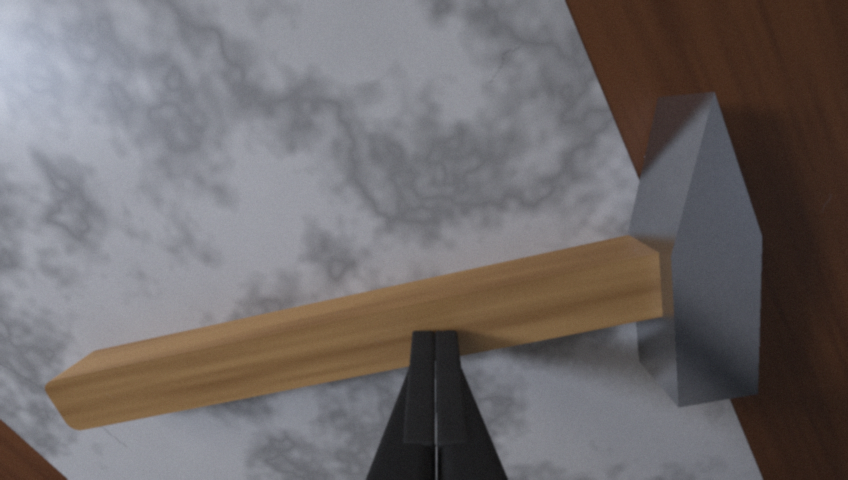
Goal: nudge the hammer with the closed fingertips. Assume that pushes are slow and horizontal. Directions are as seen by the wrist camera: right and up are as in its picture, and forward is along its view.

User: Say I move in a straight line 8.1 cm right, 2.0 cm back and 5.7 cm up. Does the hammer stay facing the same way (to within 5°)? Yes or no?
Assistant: No

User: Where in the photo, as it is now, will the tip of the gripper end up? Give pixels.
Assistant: (806, 116)

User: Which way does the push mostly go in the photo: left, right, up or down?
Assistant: right

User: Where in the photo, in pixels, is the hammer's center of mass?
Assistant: (641, 286)

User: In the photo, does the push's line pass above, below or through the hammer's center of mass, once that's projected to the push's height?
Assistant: Above it
